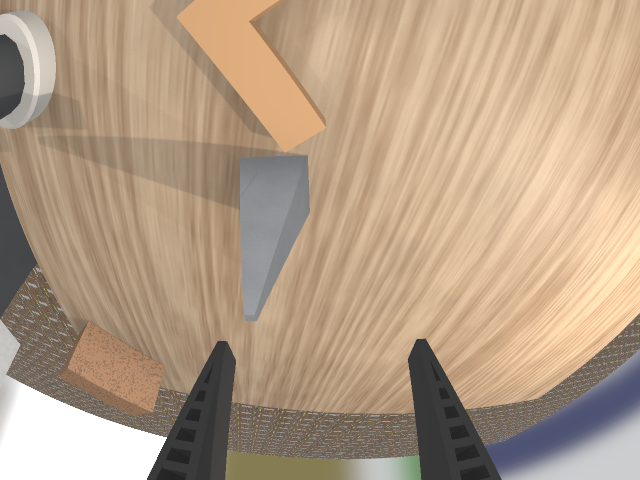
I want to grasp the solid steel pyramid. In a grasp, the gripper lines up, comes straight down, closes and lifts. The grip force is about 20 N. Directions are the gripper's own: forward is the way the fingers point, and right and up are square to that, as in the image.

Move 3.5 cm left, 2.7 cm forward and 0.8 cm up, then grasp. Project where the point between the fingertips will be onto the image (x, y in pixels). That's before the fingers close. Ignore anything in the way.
[238, 286]

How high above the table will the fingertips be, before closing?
9.5 cm

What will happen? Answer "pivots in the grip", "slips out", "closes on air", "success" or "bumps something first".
success
